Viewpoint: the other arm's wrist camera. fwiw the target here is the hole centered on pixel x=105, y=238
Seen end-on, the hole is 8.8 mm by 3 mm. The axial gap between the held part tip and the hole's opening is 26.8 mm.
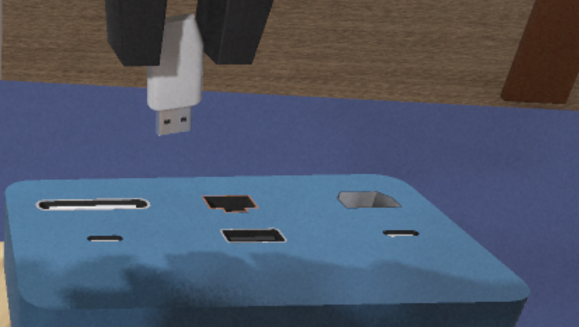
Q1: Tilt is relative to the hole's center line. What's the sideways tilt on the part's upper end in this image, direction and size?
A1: Left, 6°
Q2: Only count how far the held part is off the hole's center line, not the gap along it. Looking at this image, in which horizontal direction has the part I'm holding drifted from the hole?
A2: To the right.
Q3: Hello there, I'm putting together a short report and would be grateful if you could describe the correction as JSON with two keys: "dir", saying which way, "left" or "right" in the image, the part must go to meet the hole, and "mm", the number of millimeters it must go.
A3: {"dir": "left", "mm": 12.9}
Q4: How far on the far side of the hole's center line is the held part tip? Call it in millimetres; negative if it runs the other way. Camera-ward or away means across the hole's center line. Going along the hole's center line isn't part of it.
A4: 4.6
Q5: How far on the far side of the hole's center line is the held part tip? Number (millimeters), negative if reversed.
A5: 4.6
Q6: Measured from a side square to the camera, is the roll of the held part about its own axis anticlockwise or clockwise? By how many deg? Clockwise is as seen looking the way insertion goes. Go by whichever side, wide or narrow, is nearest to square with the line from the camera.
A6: 14° anticlockwise
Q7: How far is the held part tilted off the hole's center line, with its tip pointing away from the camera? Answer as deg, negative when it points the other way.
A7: 8
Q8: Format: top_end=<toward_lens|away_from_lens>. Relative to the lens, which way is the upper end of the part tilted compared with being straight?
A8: top_end=toward_lens
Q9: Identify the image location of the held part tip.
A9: [173, 131]
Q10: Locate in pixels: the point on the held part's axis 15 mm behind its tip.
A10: [175, 69]
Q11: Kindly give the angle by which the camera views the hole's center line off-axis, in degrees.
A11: 62
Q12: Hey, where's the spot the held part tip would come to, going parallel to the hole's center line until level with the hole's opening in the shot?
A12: [159, 235]
